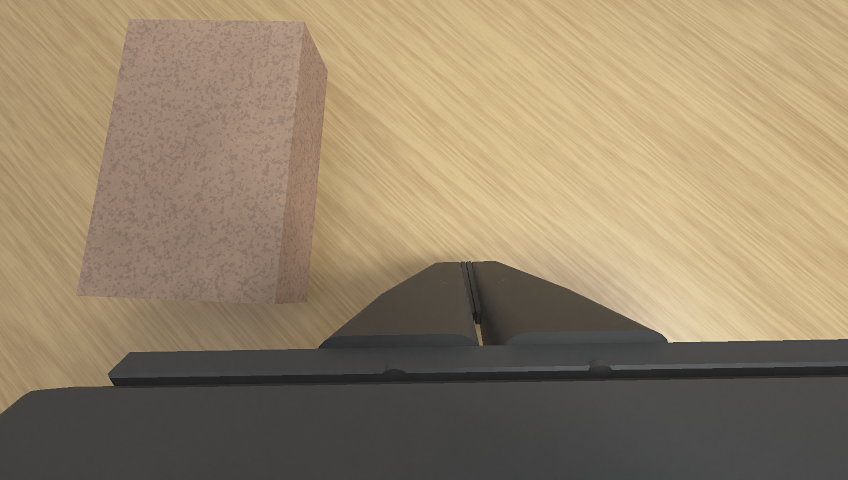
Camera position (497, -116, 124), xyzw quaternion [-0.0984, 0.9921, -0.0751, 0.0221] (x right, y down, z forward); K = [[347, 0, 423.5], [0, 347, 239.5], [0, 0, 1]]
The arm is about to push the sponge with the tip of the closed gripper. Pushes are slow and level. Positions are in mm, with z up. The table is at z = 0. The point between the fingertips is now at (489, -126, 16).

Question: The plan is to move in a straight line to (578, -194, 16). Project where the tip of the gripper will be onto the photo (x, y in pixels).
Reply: (253, 29)

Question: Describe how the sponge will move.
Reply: It slides, and turns counterclockwise by about 30° (seen from above).

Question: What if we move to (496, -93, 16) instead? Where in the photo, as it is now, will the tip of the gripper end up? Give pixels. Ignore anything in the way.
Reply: (421, 370)

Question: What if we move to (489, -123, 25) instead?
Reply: (466, 276)

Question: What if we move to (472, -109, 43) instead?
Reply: (534, 346)

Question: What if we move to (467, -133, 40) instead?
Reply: (570, 250)

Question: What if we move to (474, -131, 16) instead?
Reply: (516, 259)
